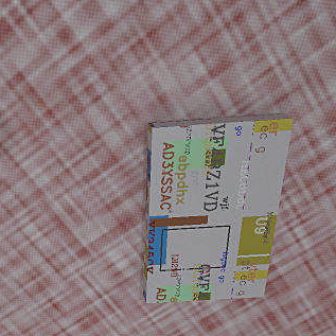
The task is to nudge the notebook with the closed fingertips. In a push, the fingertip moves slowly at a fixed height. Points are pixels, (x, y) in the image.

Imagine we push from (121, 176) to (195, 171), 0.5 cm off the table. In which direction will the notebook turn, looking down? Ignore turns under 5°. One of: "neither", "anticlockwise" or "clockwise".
clockwise
